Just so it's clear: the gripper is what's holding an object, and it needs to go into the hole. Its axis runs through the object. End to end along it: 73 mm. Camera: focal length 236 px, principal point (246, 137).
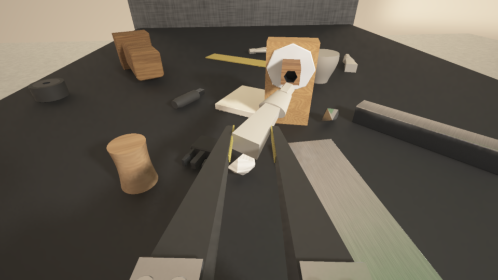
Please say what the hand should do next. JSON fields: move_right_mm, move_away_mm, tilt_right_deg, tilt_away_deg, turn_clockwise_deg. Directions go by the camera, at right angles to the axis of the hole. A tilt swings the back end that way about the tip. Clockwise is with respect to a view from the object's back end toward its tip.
{"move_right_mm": 1.5, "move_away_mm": -3.6, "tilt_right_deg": 19, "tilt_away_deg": -7, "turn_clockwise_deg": -8}
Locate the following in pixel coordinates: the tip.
(288, 87)
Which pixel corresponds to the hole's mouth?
(290, 76)
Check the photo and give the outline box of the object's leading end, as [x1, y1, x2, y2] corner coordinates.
[283, 82, 294, 93]
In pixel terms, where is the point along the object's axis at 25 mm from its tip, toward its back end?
(276, 104)
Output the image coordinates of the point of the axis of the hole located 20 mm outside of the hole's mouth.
(290, 85)
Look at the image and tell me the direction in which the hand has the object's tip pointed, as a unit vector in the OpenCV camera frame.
[0.47, -0.60, 0.65]
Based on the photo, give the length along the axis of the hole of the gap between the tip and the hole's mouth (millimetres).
15.0 mm
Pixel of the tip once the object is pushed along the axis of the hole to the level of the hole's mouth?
(288, 81)
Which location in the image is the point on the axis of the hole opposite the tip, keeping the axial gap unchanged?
(290, 83)
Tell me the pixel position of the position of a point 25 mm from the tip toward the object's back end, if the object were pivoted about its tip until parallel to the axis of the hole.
(288, 101)
